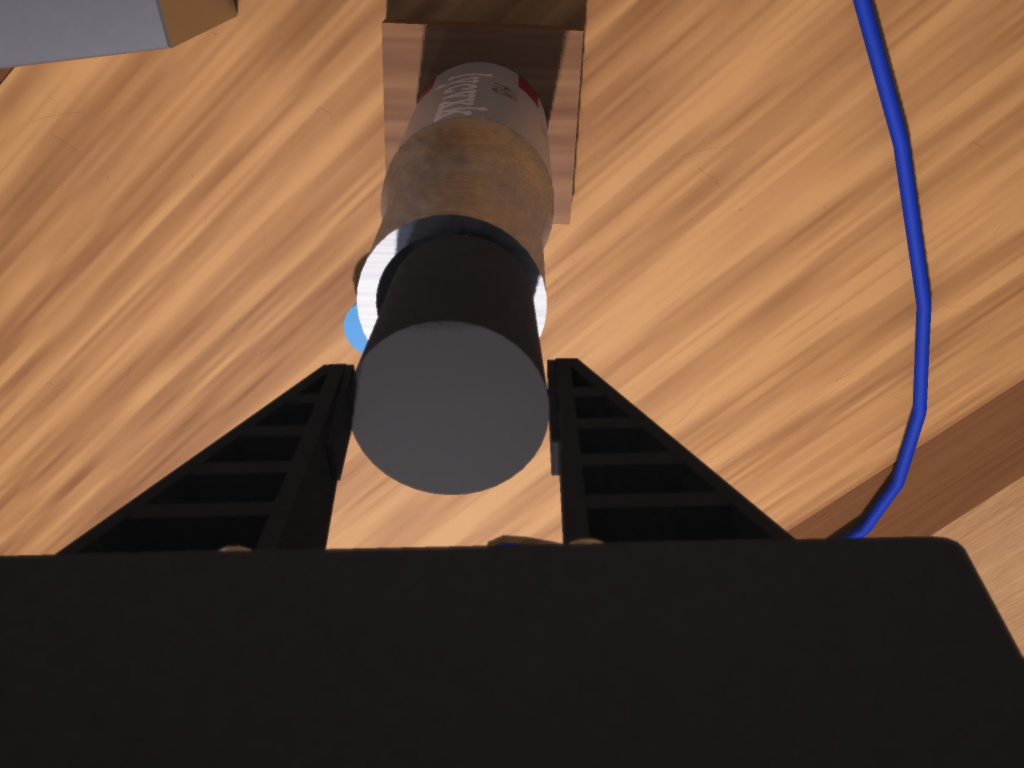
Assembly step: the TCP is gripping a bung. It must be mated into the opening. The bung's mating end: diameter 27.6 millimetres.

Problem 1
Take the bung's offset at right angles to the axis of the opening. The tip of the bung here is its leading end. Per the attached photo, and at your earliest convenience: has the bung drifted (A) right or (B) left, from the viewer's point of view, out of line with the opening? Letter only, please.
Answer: A

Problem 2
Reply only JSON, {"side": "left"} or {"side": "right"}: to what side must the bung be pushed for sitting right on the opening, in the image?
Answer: {"side": "left"}

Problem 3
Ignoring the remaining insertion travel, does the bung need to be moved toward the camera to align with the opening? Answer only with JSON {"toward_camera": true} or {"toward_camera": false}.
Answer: {"toward_camera": false}

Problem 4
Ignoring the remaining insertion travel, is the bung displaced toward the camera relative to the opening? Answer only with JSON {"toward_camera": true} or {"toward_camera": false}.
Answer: {"toward_camera": true}

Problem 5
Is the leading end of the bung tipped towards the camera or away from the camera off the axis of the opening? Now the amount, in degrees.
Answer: Towards, 0.5°

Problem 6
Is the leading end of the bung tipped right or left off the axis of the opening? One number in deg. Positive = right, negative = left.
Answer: -0.5

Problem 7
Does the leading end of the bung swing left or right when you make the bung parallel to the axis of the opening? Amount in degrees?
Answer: Right, 0.5°
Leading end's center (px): (461, 303)
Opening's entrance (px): (451, 306)
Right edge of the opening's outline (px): (526, 317)
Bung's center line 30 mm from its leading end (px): (452, 383)
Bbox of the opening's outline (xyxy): [376, 233, 527, 373]
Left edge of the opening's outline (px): (376, 294)
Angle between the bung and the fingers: 6.6°
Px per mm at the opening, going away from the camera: 5.0
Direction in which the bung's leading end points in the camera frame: [0.00, -0.48, 0.88]
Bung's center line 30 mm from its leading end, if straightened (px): (450, 381)
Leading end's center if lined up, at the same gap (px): (450, 313)
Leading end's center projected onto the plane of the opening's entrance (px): (462, 296)
